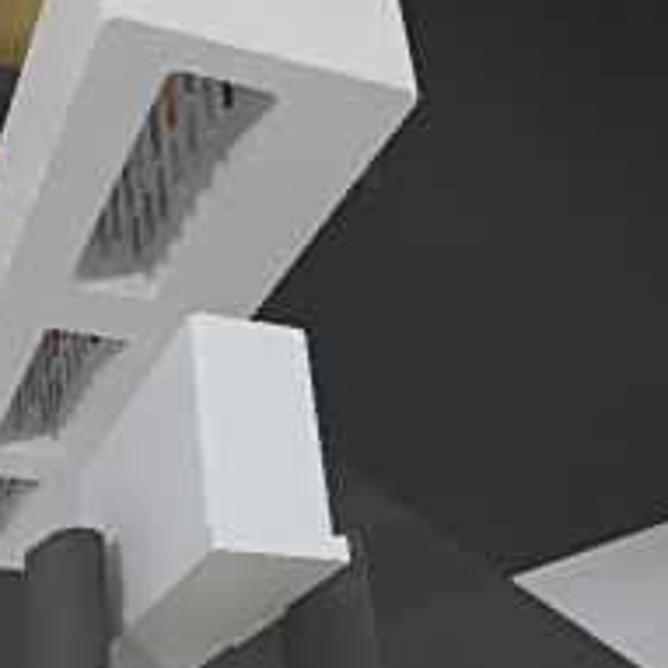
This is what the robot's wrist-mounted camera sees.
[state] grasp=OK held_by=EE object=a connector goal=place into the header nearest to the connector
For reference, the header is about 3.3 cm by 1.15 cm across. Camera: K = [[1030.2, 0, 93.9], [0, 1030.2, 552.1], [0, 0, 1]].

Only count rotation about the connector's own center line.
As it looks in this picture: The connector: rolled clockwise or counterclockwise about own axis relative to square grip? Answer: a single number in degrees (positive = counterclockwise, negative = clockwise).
-20
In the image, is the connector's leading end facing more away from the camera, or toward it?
away
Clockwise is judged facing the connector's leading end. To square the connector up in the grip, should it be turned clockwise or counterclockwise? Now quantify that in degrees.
clockwise, 20°
